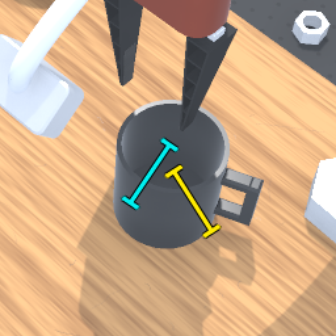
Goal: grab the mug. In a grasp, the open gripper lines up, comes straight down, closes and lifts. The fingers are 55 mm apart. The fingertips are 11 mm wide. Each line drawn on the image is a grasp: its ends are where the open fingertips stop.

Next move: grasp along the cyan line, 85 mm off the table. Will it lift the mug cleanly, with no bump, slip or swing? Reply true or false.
false
